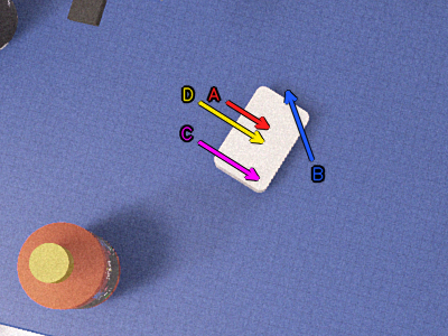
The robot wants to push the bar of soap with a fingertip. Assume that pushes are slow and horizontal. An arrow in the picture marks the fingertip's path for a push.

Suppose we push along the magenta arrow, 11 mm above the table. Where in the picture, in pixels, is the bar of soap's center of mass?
[261, 139]

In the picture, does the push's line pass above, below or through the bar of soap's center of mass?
Below it

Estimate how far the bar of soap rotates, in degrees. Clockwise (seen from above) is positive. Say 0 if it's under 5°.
-45
